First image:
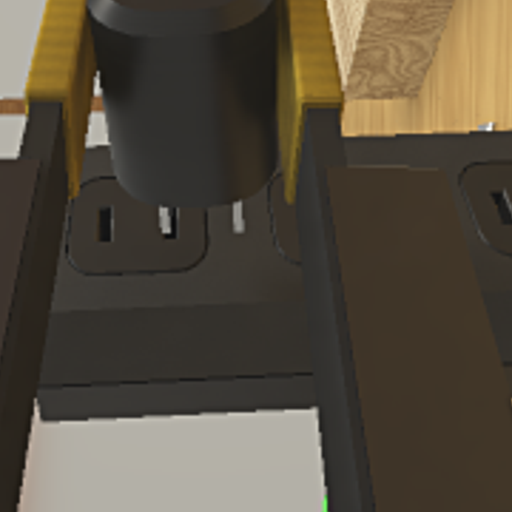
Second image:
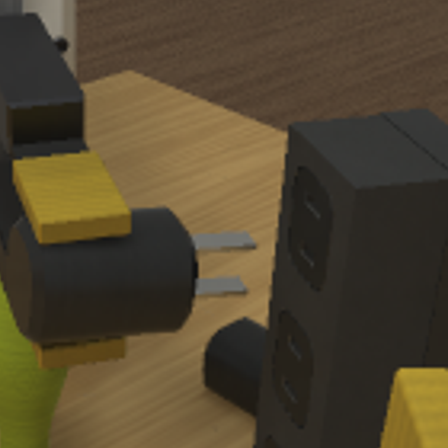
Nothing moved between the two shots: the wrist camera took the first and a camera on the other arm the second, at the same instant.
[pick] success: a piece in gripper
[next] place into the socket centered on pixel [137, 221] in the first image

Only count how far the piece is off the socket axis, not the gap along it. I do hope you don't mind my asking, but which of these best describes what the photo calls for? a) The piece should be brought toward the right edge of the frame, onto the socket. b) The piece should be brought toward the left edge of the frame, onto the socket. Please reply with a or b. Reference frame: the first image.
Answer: b
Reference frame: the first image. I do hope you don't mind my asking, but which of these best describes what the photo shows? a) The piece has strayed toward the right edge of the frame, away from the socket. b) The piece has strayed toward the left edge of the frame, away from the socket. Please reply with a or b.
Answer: a
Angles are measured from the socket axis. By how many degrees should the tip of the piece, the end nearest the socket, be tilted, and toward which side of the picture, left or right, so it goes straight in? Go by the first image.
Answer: 3° to the left
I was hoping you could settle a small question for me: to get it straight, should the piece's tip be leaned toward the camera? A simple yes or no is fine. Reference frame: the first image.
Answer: No
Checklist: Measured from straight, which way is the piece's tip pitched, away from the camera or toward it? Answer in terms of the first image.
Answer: The tip is pitched 2° toward the camera.
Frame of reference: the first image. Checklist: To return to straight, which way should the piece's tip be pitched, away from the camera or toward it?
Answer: The tip should be pitched 2° away from the camera.
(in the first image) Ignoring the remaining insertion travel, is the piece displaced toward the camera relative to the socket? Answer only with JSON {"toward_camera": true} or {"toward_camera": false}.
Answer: {"toward_camera": true}
